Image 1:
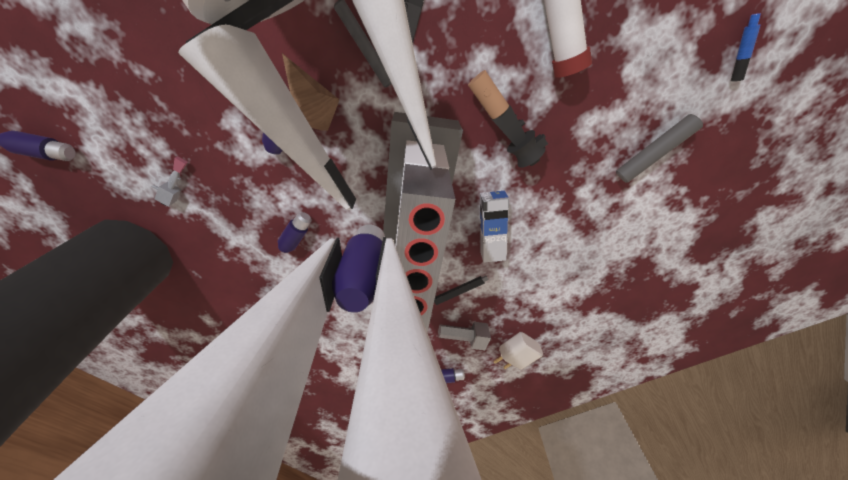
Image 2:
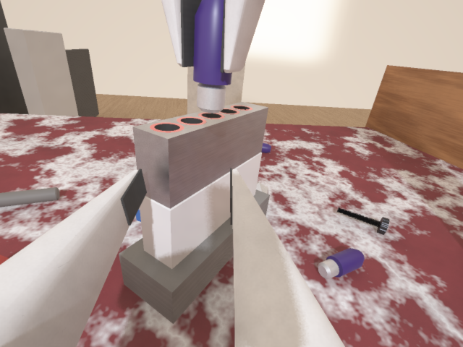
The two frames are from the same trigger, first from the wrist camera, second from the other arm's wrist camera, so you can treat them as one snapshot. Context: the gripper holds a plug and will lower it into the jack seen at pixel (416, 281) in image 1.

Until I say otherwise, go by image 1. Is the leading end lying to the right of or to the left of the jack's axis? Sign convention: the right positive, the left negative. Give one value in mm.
-26.9
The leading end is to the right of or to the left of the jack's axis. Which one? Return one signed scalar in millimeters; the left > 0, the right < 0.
26.9
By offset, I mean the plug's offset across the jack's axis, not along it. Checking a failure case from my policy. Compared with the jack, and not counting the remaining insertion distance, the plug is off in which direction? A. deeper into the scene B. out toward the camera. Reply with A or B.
B
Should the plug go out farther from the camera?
Yes
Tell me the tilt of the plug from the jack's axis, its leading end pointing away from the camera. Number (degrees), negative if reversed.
0.9
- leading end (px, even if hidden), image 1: (371, 234)
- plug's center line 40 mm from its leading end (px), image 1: (355, 288)
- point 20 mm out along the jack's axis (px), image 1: (416, 305)
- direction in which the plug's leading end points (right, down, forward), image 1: [0.01, -0.54, 0.84]
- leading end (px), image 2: (210, 110)
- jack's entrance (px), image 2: (211, 115)
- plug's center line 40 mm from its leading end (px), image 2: (216, 18)
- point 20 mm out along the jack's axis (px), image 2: (213, 86)
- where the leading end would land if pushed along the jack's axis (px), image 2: (209, 137)
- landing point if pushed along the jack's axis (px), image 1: (374, 220)
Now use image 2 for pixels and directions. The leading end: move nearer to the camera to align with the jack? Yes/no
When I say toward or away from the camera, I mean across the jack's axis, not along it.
no
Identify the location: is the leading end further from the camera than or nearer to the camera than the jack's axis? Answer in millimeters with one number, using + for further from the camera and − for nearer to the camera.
-47.6
